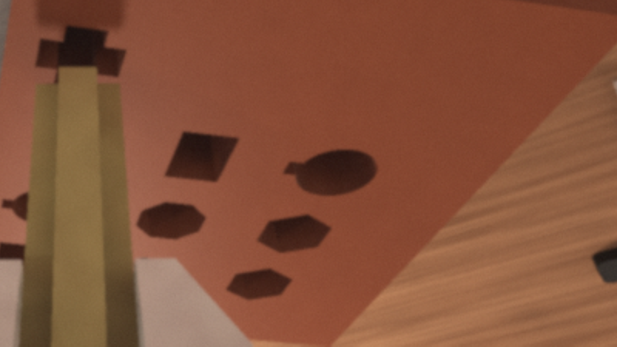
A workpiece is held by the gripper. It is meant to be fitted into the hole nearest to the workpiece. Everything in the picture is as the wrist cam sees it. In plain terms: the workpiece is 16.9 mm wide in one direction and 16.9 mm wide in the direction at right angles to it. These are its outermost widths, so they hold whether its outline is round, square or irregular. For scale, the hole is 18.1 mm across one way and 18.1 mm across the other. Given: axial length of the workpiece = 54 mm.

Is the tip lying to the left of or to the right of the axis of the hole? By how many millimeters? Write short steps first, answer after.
Tip at (77, 94), hole at (80, 58)
Gap along the axis ≈ 6.8 mm
Pushed straight in, it lands at (78, 68)
Its miss has a component of 1.6 px left
Scale that way ≈ 4.74 px/mm
Offset = 1.6 / 4.74 = 0.3 mm
Final answer: 0.3 mm left

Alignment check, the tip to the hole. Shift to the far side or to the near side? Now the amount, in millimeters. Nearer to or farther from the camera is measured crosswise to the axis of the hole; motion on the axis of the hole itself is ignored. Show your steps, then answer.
Tip at (77, 94), hole at (80, 58)
Gap along the axis ≈ 6.8 mm
Pushed straight in, it lands at (78, 68)
Its miss has a component of 10.6 px to the far side
Scale that way ≈ 3.24 px/mm
Offset = 10.6 / 3.24 = 3.3 mm
Final answer: 3.3 mm to the near side

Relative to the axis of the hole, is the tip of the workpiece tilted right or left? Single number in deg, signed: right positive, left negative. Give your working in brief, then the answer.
Tip at (77, 94)
30 mm back along its center line: (78, 231)
If it were straight, that would be at (74, 235)
The difference has a component of 3.7 px right
At about 5.97 px/mm, that's 3.7 / 5.97 = 0.6 mm
Its rear end leans asin(0.6 / 30) = 1° that way, so its tip points left
Final answer: -1

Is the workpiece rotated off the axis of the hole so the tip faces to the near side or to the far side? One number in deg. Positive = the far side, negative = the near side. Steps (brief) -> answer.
Tip at (77, 94)
30 mm back along its center line: (78, 231)
If it were straight, that would be at (74, 235)
The difference has a component of 3.6 px to the near side
At about 3.15 px/mm, that's 3.6 / 3.15 = 1.1 mm
Its rear end leans asin(1.1 / 30) = 2° that way, so its tip points to the far side
Final answer: 2

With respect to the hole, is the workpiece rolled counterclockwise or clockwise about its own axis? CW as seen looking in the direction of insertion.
Counterclockwise
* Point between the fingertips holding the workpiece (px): (78, 292)
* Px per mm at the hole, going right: 4.8
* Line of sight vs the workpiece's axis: 48°
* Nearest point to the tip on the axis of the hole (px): (79, 83)
